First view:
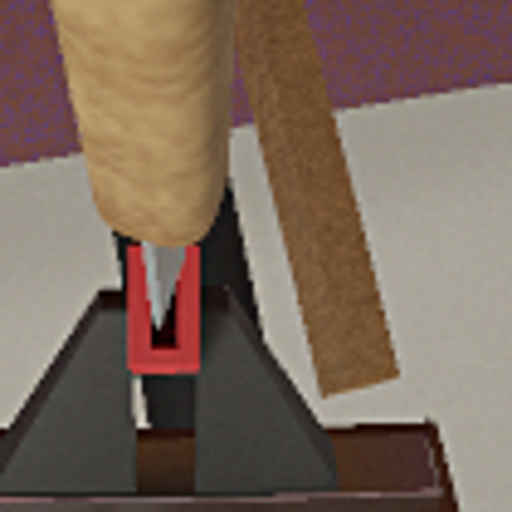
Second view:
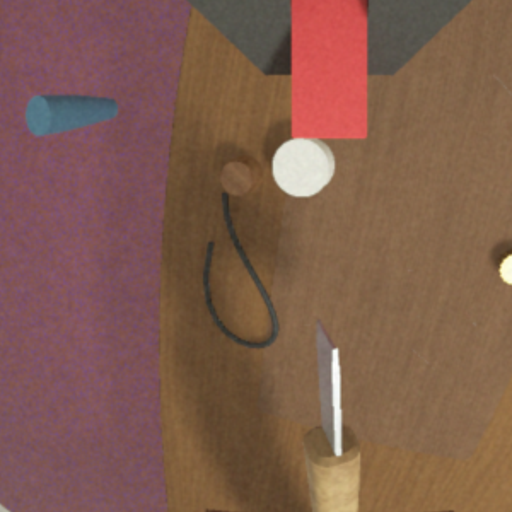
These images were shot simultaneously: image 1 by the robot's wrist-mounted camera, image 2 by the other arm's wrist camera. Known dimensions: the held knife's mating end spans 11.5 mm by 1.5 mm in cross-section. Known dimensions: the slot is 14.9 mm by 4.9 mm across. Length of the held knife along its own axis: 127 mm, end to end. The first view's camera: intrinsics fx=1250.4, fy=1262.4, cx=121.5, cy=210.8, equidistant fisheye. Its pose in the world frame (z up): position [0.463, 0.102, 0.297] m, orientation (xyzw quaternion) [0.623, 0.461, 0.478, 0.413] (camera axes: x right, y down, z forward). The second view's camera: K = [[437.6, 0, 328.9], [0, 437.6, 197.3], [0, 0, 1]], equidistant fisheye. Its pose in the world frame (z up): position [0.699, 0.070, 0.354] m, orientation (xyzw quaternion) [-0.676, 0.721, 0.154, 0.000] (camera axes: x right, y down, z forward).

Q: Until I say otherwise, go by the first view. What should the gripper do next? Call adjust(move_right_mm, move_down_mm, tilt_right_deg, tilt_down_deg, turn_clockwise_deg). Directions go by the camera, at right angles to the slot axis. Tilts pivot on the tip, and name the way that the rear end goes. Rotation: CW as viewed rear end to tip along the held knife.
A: adjust(-0.7, -1.8, 2, 12, -19)
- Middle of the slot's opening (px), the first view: [164, 305]
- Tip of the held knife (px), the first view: [170, 292]
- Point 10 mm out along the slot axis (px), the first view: [164, 300]
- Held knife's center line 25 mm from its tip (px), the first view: [165, 235]
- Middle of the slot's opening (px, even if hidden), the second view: [329, 135]
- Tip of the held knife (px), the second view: [326, 334]
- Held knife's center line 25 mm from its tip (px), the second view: [329, 406]
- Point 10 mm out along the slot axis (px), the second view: [329, 184]
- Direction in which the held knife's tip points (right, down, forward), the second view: [-0.03, -0.92, -0.39]
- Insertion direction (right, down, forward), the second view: [0.00, -0.98, -0.19]
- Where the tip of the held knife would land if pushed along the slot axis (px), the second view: [326, 135]
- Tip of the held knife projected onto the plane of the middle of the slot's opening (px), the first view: [168, 315]
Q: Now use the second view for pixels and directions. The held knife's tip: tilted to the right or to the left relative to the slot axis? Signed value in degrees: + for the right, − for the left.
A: -2
